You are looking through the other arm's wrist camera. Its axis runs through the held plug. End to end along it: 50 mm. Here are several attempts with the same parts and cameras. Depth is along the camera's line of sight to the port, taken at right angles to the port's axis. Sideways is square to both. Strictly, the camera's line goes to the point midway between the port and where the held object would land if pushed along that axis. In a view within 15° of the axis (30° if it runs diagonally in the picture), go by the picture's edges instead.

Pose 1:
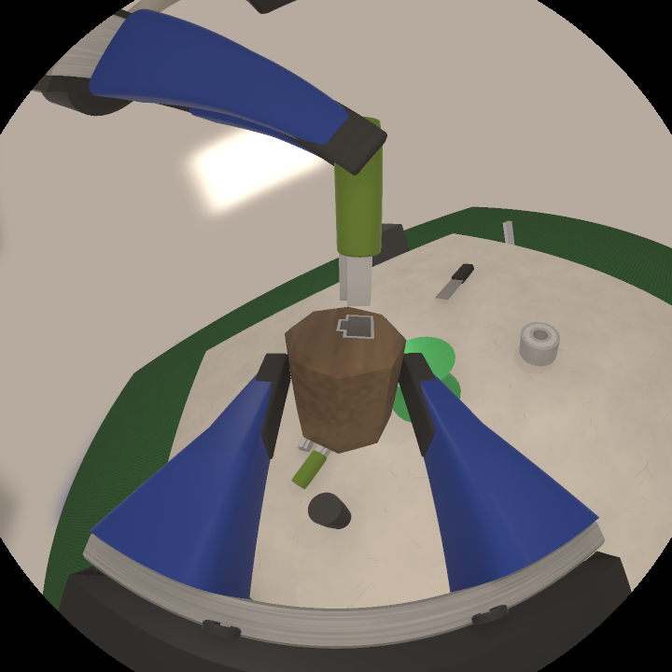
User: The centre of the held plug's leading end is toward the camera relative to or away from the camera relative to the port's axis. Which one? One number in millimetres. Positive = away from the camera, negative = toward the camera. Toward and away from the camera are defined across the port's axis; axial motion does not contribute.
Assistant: 4

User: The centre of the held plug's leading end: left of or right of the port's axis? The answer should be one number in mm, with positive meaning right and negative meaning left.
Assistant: -1

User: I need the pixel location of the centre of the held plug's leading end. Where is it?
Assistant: [358, 296]

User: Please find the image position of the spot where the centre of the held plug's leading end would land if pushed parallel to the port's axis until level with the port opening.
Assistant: [357, 320]

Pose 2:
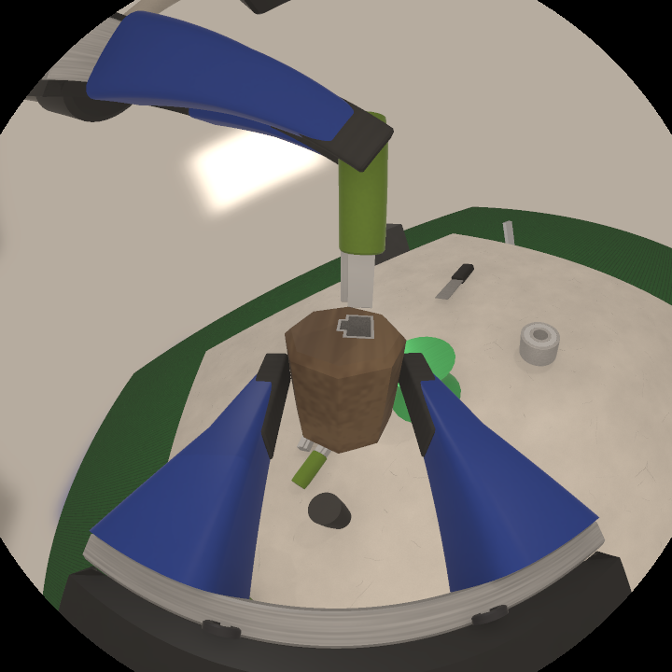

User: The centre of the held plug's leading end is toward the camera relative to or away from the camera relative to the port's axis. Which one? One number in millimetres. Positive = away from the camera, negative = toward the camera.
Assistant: 0

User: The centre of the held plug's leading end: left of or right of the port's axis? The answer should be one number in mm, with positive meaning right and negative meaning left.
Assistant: 0

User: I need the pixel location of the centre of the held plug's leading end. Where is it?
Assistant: [360, 299]

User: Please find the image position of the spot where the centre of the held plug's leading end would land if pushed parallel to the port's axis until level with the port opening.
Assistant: [359, 325]

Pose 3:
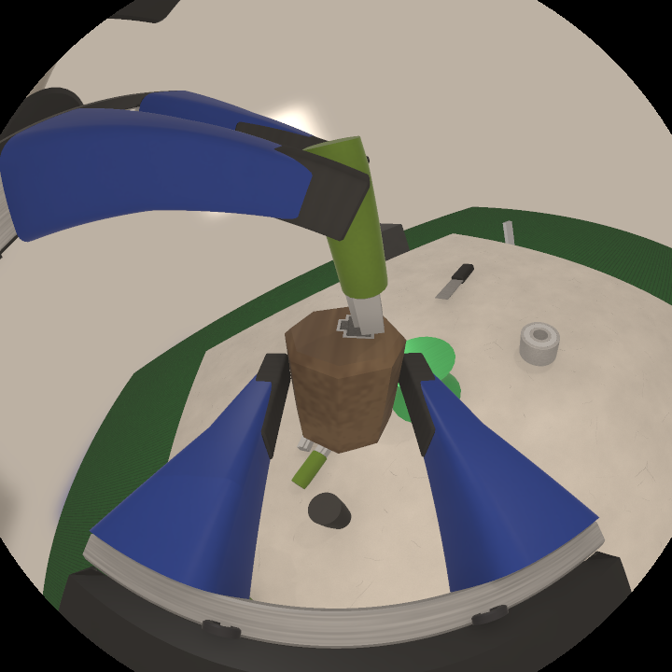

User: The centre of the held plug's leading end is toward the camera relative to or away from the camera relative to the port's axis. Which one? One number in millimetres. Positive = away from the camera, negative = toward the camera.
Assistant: 0

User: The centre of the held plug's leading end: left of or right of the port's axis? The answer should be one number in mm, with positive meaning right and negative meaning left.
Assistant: 4

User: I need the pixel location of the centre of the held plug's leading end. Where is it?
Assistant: [372, 320]

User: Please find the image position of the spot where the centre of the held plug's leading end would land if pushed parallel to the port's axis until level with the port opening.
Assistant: [371, 326]

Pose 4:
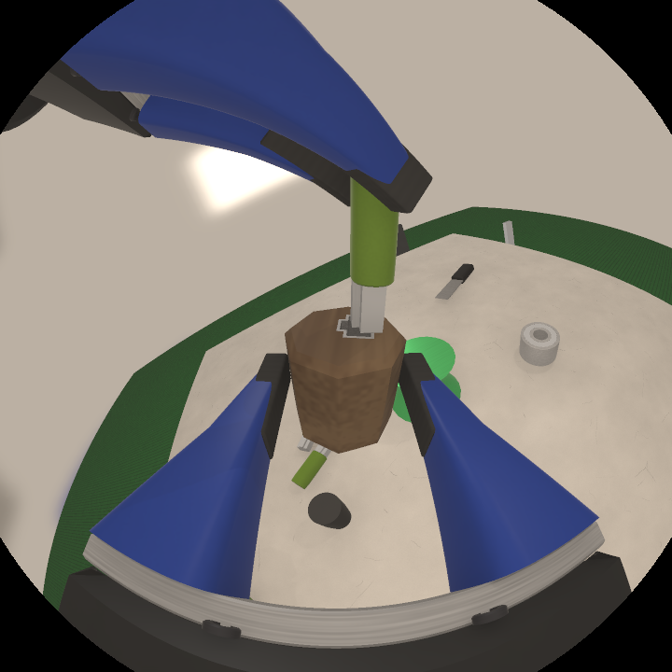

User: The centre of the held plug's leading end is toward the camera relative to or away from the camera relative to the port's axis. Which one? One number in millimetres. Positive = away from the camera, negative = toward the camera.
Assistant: 1

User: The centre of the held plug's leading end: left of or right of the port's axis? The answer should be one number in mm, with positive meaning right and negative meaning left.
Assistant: 3

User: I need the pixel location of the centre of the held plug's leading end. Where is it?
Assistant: [368, 323]

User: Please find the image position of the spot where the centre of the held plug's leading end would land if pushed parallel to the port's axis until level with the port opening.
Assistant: [368, 324]

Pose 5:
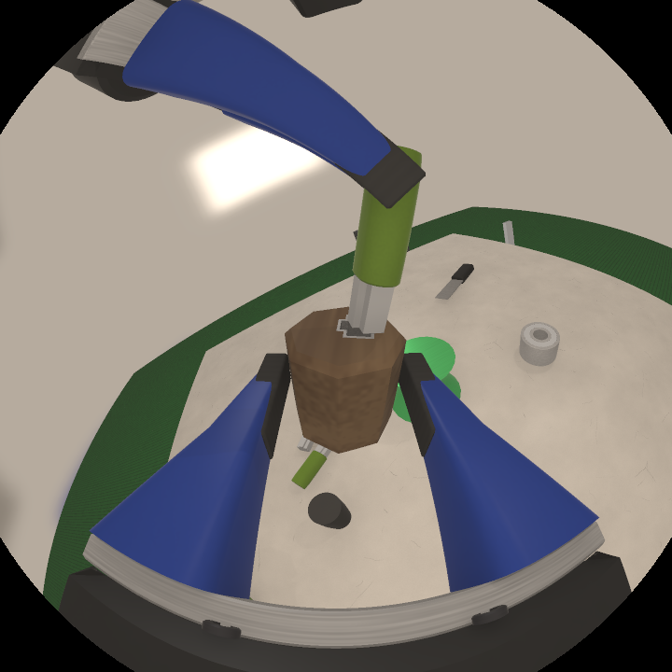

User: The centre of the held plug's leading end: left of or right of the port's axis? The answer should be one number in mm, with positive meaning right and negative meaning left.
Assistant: 2

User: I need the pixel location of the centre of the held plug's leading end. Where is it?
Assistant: [366, 323]

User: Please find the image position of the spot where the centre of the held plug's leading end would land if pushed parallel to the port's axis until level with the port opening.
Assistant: [366, 326]

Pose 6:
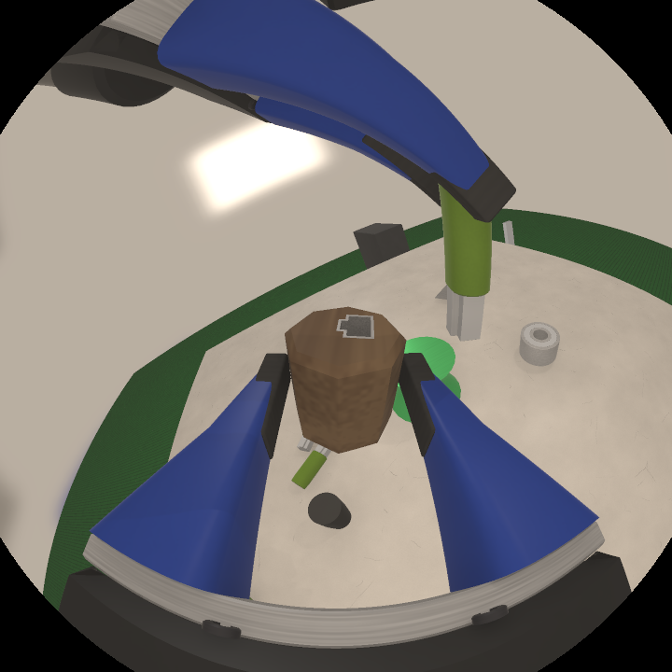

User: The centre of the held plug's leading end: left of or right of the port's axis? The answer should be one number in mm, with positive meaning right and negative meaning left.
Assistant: 33

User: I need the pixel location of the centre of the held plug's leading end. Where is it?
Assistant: [464, 330]

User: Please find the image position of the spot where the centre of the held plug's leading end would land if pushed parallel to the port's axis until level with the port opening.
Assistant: [463, 333]

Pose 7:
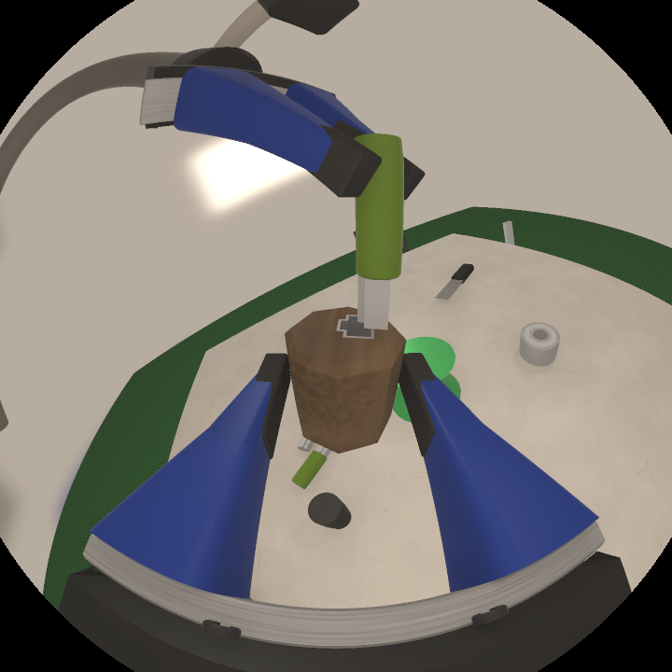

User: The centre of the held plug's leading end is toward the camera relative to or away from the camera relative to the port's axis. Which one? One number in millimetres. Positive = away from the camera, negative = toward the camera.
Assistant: -1

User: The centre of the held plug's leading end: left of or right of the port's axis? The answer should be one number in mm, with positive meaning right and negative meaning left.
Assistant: 5

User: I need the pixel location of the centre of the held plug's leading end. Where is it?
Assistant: [376, 320]

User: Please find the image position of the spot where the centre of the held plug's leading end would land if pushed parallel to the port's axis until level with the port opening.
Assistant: [376, 328]

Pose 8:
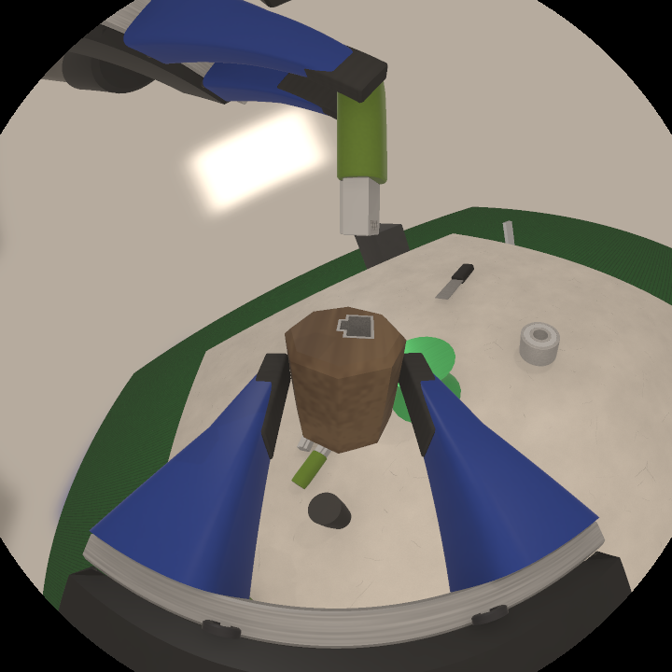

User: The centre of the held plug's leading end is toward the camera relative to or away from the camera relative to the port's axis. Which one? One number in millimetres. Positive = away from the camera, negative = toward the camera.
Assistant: 2

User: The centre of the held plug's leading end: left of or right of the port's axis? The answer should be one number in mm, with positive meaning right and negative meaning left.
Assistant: 0

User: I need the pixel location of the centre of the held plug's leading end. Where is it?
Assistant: [362, 234]

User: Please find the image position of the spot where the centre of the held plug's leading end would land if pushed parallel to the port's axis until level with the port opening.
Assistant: [359, 323]
